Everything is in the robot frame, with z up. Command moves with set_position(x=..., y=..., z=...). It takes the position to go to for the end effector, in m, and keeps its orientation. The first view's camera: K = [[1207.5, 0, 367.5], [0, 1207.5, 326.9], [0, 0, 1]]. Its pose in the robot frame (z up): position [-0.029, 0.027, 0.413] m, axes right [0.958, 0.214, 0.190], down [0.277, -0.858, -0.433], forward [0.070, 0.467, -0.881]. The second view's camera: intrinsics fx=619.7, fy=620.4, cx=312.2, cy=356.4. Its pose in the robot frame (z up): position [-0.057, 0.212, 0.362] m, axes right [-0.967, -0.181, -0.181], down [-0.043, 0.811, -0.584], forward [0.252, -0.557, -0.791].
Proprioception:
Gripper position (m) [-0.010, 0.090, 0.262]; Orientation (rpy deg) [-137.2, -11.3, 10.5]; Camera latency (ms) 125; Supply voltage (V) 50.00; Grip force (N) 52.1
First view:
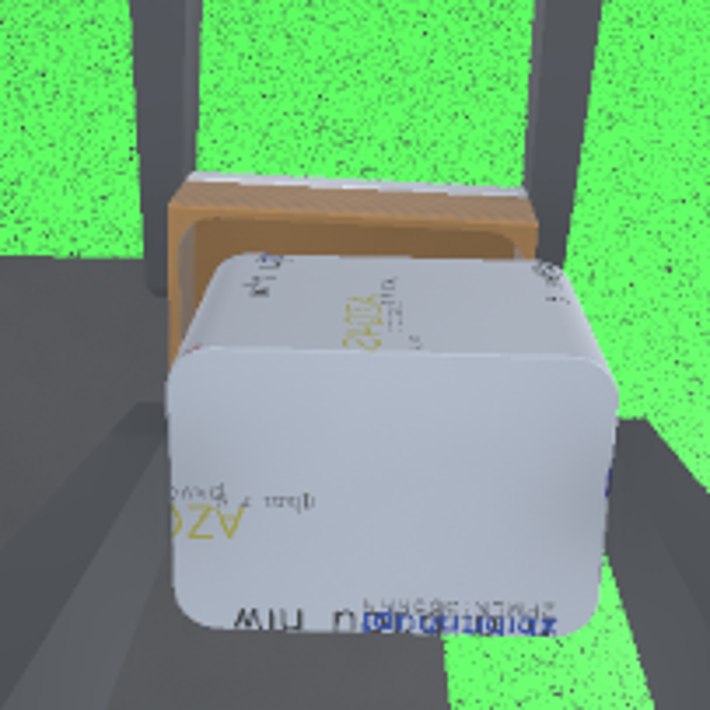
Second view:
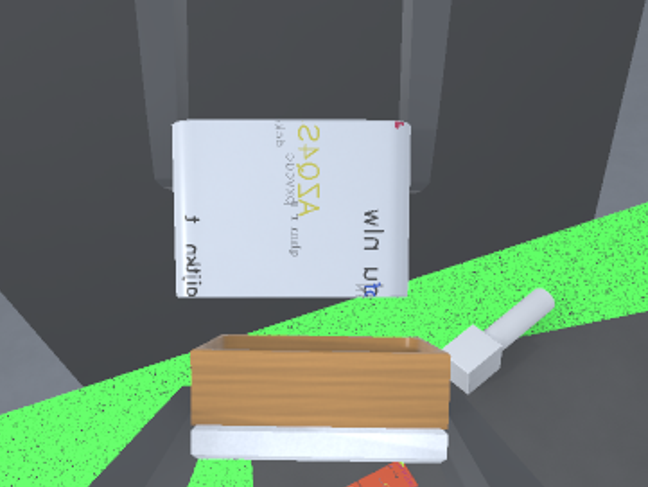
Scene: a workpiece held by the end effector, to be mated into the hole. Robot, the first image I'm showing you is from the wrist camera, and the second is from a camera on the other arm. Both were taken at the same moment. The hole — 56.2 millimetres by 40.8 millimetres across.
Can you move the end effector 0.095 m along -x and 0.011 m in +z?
set_position(x=-0.105, y=0.090, z=0.273)

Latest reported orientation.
[-137.2, -11.3, 10.5]

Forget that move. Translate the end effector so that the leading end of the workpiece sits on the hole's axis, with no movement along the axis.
set_position(x=-0.017, y=0.089, z=0.261)
